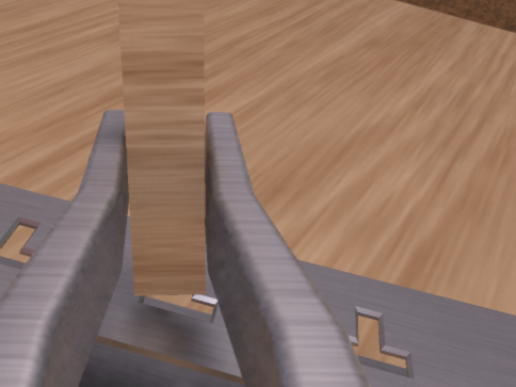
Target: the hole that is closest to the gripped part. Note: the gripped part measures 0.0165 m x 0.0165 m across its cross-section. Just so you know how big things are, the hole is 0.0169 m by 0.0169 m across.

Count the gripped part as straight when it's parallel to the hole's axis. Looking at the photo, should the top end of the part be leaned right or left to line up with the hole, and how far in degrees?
Right, 8°

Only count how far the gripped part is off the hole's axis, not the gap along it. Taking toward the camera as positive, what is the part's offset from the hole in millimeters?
2.4 mm

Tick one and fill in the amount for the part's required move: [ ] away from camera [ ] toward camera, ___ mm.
Away from camera, 2.4 mm

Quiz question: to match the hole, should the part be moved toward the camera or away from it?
Away from it

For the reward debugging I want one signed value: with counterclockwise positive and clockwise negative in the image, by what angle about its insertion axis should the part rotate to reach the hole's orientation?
-14°

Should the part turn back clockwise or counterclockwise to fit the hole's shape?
clockwise

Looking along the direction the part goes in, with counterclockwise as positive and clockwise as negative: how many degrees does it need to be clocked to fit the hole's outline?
-14°

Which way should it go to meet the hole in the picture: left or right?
Right

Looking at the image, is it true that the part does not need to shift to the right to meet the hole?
No
